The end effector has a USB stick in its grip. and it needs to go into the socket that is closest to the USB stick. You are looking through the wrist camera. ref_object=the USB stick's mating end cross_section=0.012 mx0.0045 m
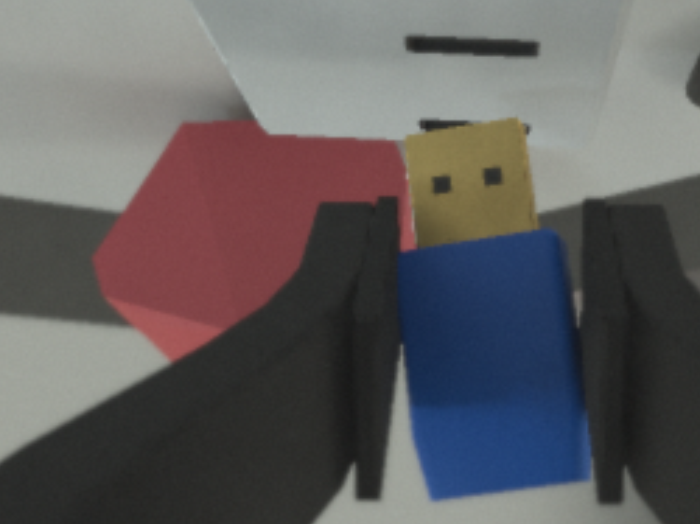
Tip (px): (464, 130)
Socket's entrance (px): (472, 46)
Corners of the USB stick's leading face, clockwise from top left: (403, 135), (517, 115), (524, 125), (412, 143)
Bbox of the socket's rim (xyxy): [409, 36, 534, 56]
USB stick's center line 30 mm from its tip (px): (503, 428)
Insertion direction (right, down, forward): [0.05, -0.95, 0.30]
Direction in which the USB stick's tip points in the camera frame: [-0.13, -0.95, 0.30]
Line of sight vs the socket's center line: 73°
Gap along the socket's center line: 6.7 mm
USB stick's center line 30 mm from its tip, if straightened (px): (448, 430)
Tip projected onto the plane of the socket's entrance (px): (467, 67)
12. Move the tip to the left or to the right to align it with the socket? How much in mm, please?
Right, 0.3 mm
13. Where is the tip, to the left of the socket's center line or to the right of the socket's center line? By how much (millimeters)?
Left, 0.3 mm
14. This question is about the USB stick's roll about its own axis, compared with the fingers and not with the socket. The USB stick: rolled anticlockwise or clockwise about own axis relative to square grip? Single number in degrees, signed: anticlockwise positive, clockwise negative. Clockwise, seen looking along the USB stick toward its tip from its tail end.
10
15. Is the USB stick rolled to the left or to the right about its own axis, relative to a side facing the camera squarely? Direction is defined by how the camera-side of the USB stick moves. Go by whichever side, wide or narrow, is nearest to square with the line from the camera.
Left
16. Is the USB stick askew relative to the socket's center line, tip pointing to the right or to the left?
Left
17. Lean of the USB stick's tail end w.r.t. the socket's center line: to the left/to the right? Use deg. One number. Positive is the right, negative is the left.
10
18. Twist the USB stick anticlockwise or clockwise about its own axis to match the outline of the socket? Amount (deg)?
Clockwise, 10°
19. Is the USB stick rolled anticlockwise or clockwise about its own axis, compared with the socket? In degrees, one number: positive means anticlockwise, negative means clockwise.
10
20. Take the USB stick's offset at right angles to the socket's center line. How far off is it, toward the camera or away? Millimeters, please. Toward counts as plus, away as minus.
-7.8 mm
